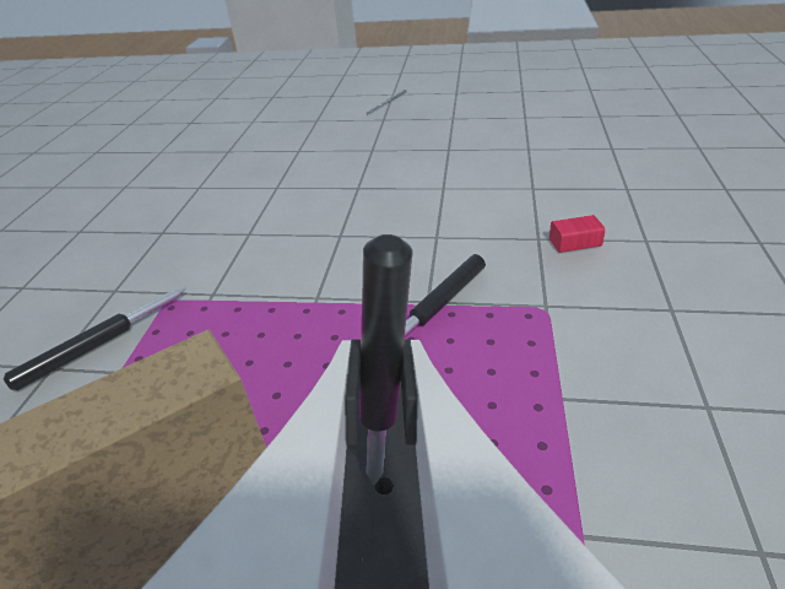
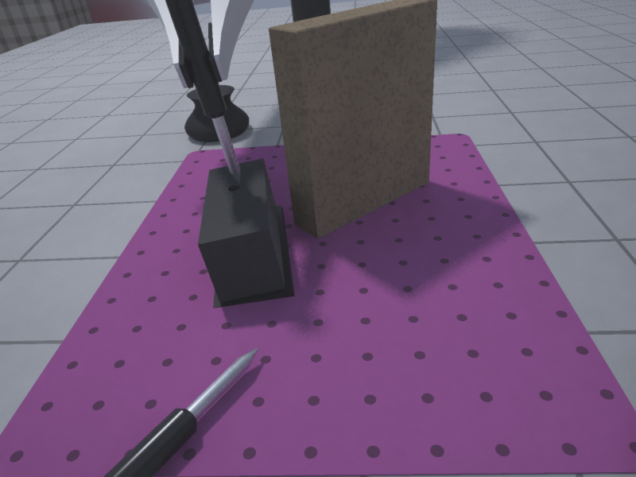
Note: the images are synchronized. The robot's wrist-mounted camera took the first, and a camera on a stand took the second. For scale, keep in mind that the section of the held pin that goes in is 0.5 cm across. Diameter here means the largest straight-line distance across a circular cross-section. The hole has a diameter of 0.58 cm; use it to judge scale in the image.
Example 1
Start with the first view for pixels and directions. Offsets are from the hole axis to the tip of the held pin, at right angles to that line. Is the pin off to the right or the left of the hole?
It's off to the left.
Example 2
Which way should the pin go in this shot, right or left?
It should go right.
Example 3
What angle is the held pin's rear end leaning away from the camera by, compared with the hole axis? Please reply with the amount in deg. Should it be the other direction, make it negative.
-2
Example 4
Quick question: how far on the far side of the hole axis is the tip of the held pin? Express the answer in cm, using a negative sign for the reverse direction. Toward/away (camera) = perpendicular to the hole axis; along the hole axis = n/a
-0.02
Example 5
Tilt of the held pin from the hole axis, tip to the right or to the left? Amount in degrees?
left, 2°
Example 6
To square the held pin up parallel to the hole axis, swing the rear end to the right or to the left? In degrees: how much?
left, 2°
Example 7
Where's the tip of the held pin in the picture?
(373, 484)
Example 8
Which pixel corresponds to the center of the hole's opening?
(384, 485)
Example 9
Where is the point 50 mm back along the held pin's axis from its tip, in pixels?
(380, 379)
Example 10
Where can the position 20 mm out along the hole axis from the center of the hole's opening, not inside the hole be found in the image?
(384, 447)
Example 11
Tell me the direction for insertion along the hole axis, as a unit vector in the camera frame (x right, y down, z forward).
[-0.01, 0.77, 0.63]
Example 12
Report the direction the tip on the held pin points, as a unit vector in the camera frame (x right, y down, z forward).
[-0.05, 0.74, 0.67]
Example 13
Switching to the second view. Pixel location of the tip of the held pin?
(239, 184)
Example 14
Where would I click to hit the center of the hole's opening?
(234, 188)
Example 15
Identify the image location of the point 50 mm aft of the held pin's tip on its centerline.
(204, 77)
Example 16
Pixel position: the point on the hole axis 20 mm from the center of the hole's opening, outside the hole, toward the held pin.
(222, 148)
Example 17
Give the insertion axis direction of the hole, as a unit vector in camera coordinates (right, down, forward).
[0.17, 0.82, 0.55]
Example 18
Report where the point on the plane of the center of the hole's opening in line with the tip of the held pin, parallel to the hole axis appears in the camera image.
(240, 186)
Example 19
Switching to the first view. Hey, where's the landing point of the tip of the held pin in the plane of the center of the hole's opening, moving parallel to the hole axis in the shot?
(373, 486)
